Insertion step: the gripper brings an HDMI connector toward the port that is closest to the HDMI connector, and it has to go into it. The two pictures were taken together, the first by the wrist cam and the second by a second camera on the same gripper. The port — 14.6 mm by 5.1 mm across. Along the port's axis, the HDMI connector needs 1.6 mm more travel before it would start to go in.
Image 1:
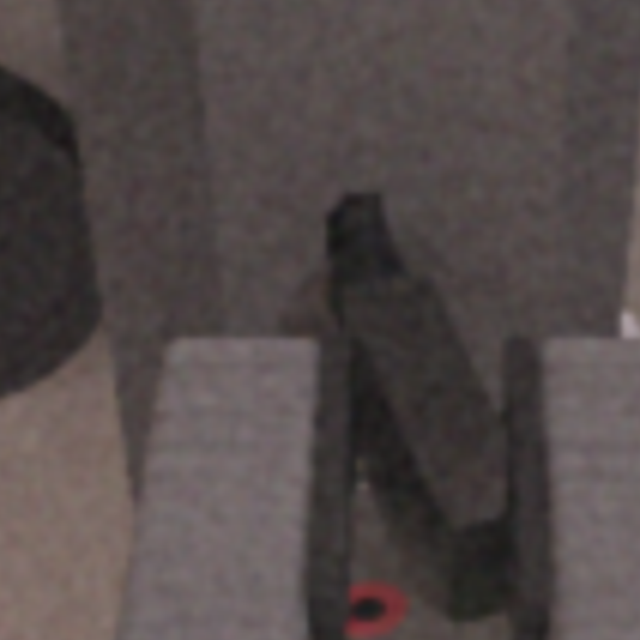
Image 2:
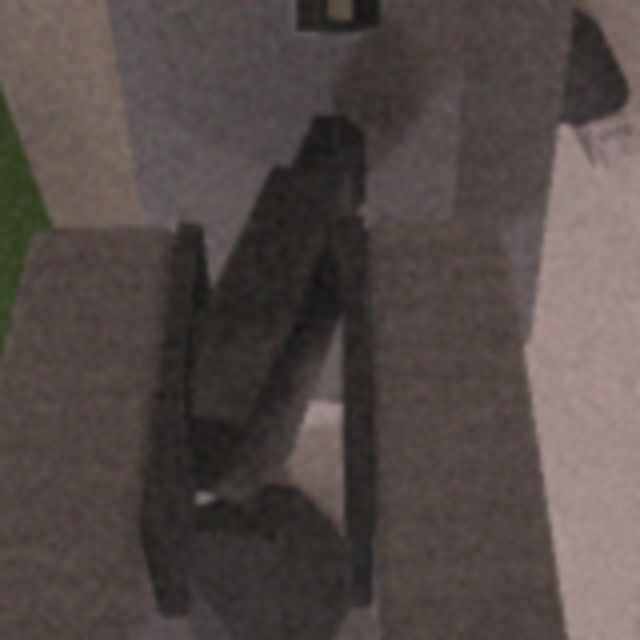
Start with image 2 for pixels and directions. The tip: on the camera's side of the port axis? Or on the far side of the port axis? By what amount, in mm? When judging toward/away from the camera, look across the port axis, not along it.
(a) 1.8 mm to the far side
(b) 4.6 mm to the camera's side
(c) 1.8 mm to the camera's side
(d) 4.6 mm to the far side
c
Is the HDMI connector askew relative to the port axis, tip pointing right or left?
Right
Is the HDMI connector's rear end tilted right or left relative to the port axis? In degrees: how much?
9° left
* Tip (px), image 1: (360, 290)
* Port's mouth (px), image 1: (356, 262)
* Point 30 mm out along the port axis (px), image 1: (397, 501)
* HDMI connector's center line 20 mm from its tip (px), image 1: (426, 443)
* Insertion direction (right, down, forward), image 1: [-0.13, -0.67, 0.73]
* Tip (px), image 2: (338, 166)
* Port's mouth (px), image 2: (341, 167)
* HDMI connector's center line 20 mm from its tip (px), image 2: (275, 320)
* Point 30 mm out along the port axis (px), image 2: (298, 424)
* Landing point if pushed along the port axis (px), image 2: (340, 155)
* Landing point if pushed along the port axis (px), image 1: (358, 279)
